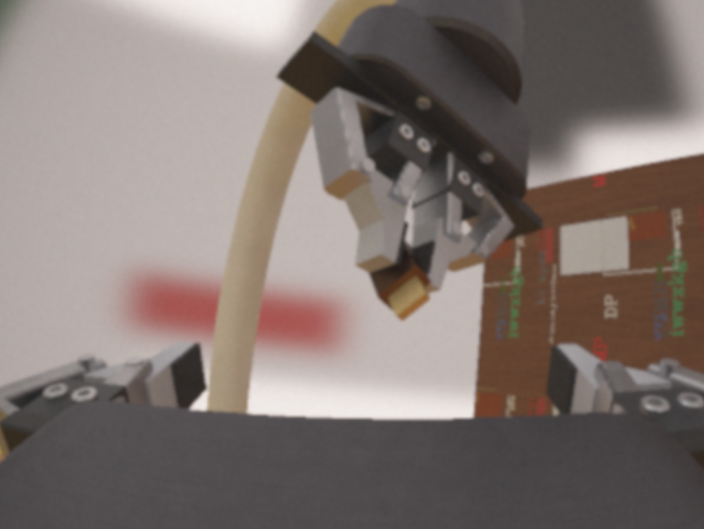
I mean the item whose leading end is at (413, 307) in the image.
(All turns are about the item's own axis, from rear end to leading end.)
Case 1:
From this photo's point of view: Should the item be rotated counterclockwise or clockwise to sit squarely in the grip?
counterclockwise

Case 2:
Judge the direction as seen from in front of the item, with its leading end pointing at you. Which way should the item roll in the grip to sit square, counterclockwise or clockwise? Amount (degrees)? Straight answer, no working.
counterclockwise, 12°

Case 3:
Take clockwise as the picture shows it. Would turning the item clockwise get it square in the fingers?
no

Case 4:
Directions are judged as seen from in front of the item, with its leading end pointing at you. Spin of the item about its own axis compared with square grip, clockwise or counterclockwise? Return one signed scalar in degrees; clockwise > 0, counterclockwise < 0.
+12
